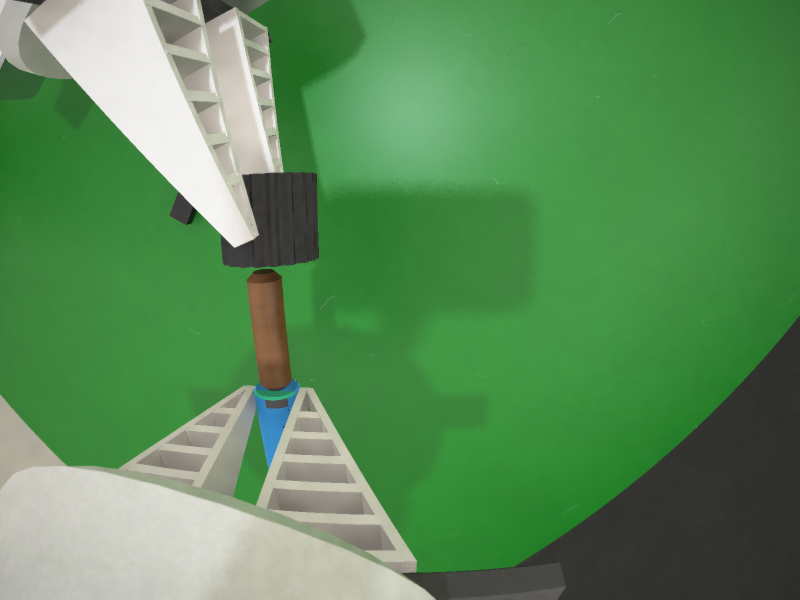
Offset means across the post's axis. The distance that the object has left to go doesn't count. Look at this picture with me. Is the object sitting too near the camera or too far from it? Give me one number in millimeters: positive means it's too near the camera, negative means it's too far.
+3 mm
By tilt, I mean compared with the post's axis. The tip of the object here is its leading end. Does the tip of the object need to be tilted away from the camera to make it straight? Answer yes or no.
yes
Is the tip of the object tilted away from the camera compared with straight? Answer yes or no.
no
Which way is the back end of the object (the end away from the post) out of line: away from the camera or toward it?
Away from the camera
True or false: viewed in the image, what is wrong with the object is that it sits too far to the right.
True
